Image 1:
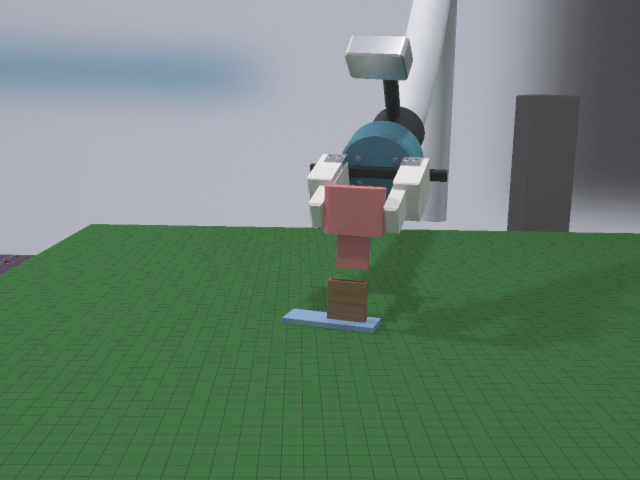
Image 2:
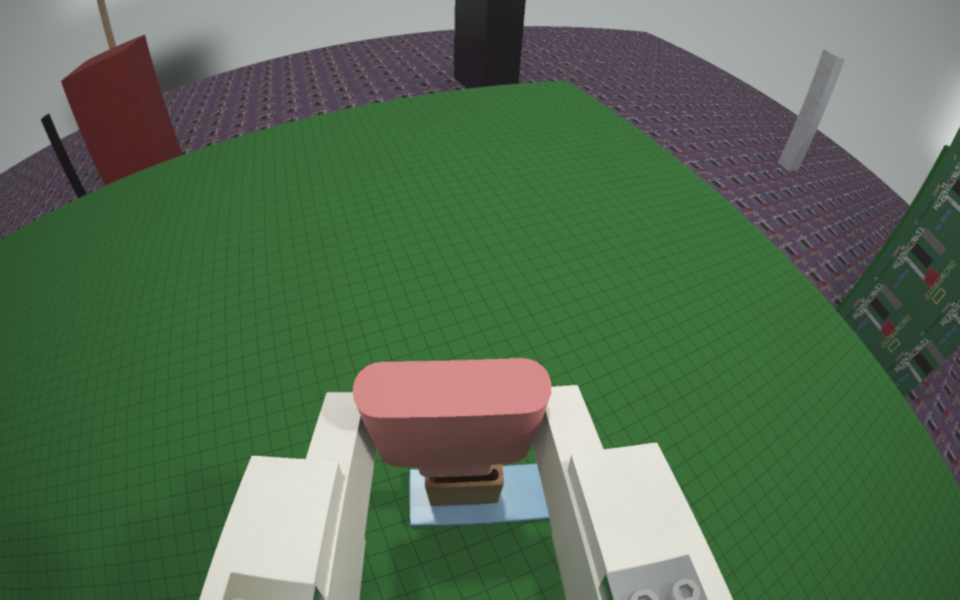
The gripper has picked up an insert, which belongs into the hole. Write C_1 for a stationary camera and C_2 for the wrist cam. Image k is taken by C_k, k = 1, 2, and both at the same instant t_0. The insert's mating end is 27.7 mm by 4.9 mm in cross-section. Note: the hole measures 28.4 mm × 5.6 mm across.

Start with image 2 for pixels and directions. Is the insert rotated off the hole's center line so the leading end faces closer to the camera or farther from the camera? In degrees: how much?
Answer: 0 degrees
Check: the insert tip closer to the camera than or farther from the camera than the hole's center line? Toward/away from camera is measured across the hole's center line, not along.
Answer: Closer
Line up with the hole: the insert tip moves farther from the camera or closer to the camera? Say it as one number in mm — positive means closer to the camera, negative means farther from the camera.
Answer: -1
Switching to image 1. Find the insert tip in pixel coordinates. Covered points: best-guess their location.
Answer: (352, 268)
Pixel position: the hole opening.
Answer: (347, 280)
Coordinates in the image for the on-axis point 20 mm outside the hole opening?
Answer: (348, 256)
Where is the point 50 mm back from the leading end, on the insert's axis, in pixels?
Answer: (354, 207)
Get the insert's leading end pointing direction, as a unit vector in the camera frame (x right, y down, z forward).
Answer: [-0.02, 0.98, 0.18]
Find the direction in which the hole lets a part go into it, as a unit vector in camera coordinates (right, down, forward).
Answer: [-0.02, 0.98, 0.18]
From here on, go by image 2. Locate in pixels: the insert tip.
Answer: (455, 470)
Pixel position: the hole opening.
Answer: (464, 476)
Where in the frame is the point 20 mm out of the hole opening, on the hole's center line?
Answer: (464, 460)
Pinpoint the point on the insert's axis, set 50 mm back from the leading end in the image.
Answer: (453, 416)
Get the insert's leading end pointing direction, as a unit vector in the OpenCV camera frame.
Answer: [-0.04, 0.65, 0.75]
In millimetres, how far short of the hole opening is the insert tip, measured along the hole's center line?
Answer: 10 mm
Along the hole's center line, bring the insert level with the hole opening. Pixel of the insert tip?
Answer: (455, 478)
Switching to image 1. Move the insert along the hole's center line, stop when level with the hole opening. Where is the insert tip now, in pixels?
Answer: (352, 280)
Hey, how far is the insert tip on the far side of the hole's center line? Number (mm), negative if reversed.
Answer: 0
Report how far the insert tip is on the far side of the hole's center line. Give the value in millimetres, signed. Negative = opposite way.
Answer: 0
